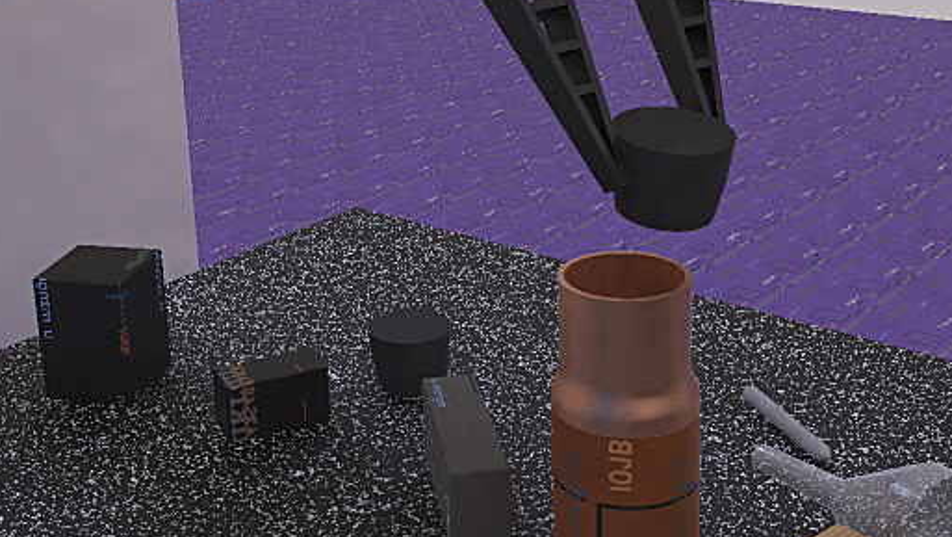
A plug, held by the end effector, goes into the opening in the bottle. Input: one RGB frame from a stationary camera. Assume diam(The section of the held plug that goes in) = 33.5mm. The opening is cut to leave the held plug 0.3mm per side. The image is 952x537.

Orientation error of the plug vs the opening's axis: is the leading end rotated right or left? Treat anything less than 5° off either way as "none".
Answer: Left
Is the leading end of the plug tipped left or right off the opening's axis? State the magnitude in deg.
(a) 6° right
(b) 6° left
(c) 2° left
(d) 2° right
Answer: b
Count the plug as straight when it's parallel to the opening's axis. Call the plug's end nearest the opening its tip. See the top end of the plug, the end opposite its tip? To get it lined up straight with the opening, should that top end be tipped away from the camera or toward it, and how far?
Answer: Away from the camera, 6 degrees.
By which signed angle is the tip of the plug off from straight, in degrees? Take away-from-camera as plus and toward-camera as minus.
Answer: +6°
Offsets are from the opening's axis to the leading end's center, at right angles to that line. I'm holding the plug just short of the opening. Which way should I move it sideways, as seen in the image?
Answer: Left.
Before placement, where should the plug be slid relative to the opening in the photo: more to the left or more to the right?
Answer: It should be slid more to the left.
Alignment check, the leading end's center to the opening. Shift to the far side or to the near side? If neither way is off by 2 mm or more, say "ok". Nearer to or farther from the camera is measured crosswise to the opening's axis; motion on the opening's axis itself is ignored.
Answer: Near side
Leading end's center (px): (664, 209)
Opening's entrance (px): (624, 275)
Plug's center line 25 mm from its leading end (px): (673, 131)
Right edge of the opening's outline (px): (685, 276)
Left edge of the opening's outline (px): (563, 273)
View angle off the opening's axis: 68°
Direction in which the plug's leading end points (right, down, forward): [-0.03, 0.93, 0.36]
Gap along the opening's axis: 12.0 mm
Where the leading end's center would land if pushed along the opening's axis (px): (664, 247)
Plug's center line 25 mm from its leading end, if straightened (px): (664, 127)
